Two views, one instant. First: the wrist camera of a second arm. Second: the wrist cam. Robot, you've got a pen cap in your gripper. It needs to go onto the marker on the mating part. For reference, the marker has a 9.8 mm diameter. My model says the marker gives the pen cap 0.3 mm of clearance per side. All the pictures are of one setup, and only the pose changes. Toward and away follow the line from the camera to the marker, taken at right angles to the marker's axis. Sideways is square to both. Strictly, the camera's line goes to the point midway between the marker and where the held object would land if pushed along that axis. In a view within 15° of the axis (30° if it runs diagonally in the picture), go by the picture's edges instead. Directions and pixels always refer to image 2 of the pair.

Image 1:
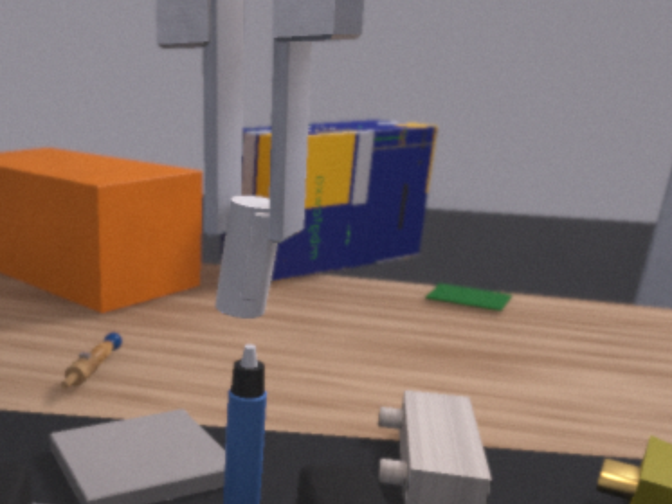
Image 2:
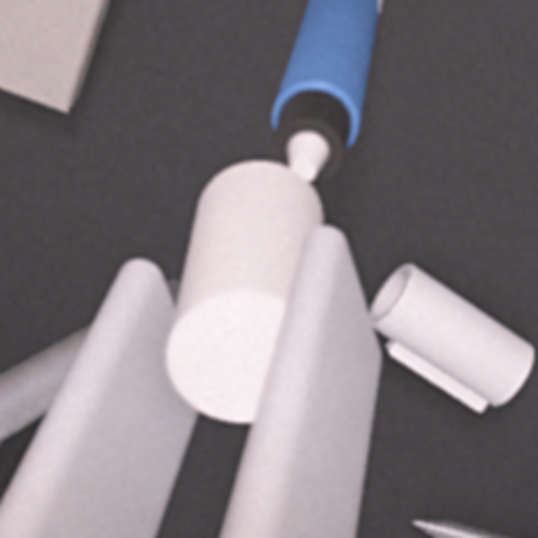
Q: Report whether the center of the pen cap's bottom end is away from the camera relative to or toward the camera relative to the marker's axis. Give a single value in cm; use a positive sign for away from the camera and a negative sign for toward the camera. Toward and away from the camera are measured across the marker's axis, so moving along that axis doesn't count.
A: 0.18

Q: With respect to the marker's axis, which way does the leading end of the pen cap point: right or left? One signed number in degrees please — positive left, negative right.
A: 4.5
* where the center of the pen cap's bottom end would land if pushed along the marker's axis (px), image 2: (272, 176)

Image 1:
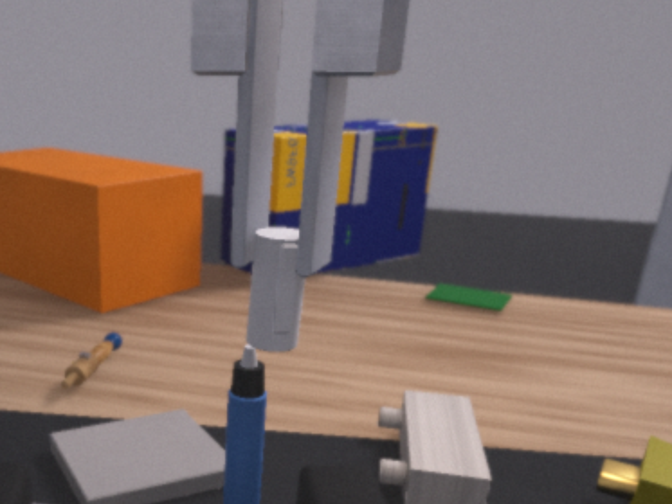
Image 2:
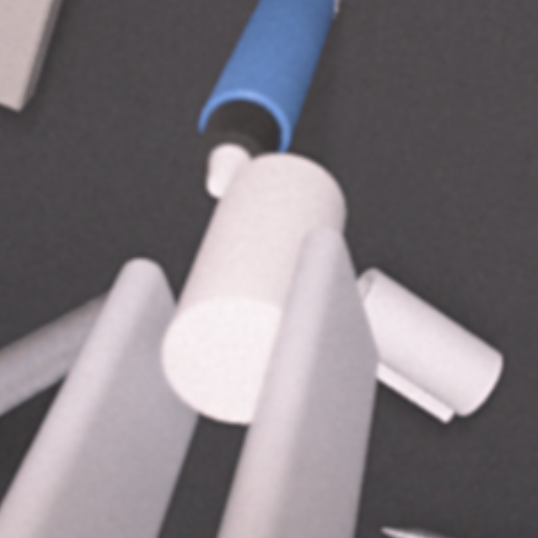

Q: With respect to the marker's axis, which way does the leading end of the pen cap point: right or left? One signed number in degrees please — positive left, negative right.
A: 0.6
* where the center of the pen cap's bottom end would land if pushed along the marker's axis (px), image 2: (288, 194)

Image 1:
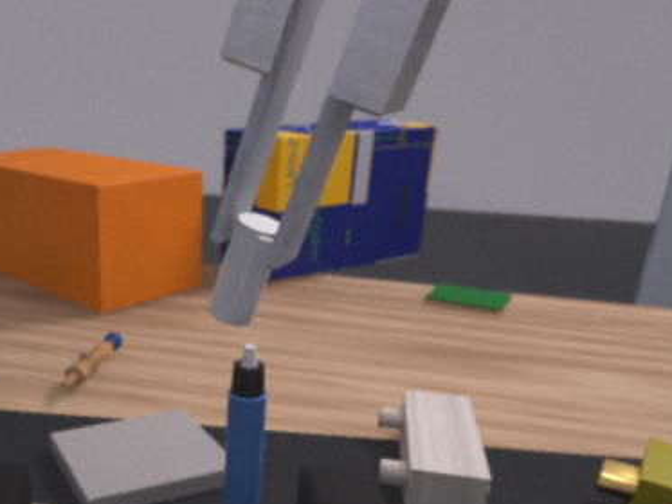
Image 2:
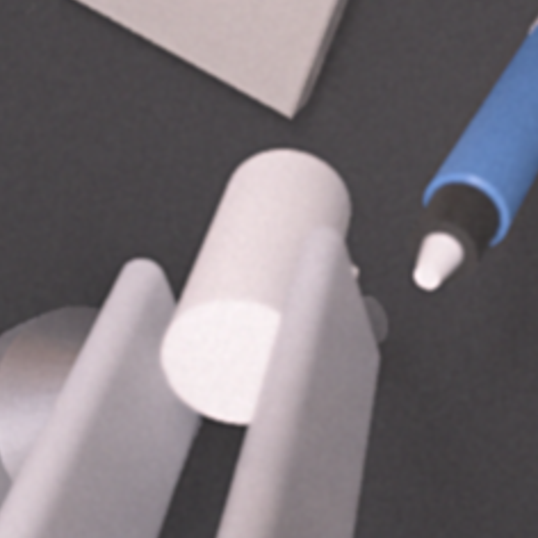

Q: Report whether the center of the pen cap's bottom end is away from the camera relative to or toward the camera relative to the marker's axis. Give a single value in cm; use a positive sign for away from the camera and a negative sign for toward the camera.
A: -0.02

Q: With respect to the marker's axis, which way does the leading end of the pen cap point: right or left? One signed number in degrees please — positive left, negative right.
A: 12.0
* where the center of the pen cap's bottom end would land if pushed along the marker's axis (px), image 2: (301, 189)

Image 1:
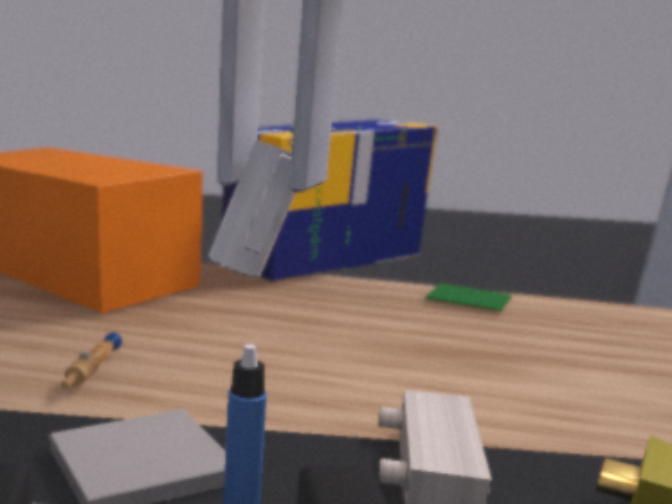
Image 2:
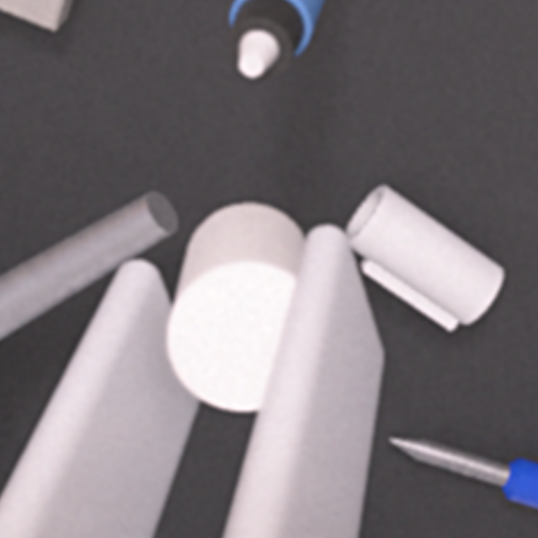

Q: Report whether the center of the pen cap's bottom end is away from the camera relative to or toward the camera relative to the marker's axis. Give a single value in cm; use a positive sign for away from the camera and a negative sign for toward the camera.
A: 1.08

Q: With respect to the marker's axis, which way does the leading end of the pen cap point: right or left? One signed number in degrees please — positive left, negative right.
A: 2.8
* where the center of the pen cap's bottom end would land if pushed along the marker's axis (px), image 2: (285, 158)

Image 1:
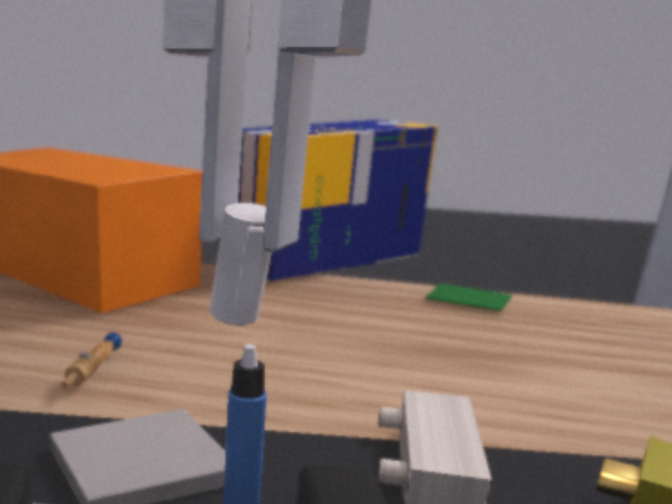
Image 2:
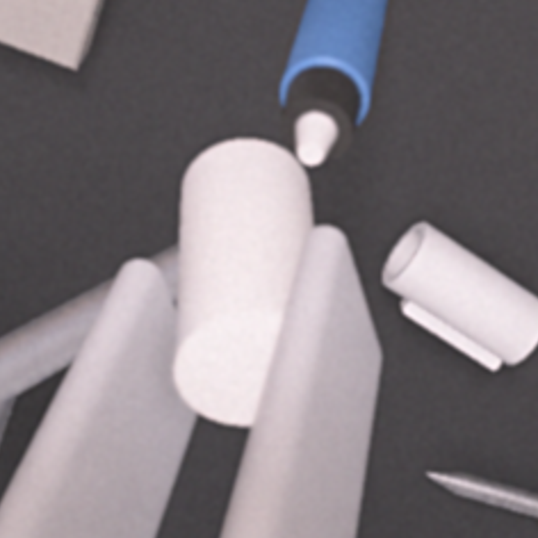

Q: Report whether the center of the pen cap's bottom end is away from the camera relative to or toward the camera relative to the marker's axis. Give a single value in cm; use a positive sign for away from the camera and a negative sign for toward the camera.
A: 0.21

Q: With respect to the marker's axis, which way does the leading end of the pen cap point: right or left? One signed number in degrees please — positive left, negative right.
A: 10.4
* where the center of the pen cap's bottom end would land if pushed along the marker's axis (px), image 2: (258, 155)

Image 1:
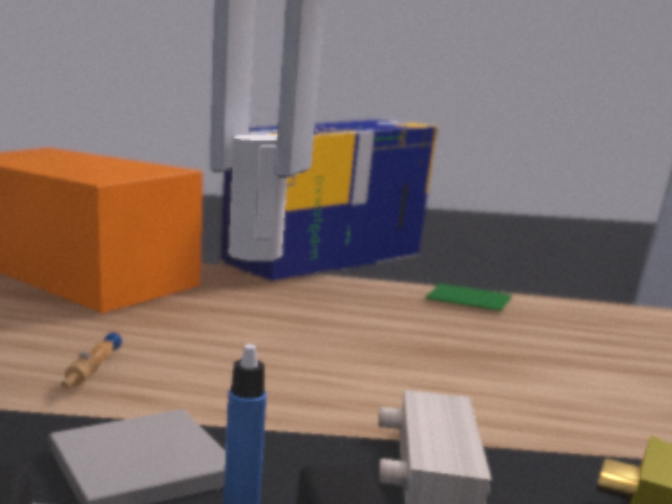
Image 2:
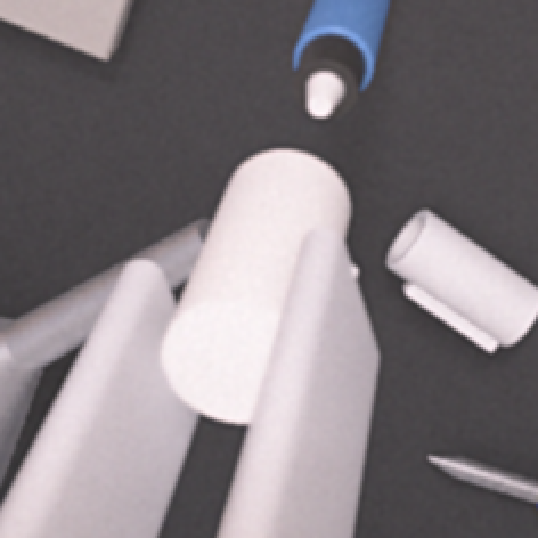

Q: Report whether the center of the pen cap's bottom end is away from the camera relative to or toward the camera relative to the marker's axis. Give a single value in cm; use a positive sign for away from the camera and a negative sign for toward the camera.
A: 0.00

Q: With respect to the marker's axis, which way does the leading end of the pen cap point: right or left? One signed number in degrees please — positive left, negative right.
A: 0.0
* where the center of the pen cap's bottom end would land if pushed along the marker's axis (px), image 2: (319, 106)
